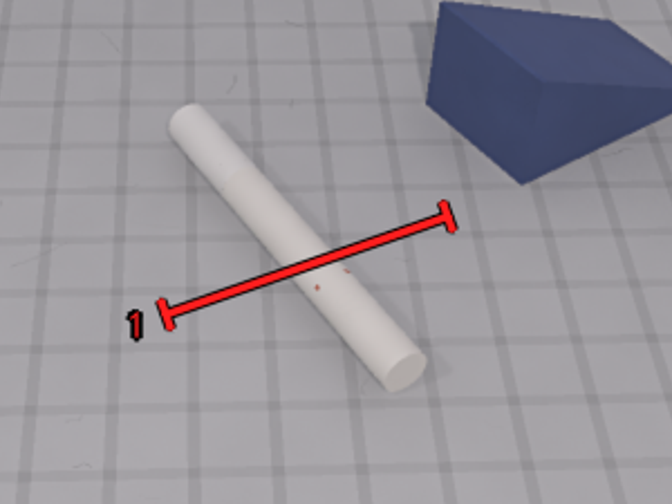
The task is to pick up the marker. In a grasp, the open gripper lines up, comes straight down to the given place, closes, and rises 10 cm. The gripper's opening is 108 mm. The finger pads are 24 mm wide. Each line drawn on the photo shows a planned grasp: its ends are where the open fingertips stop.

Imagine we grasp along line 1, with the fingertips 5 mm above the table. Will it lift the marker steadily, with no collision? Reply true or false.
true
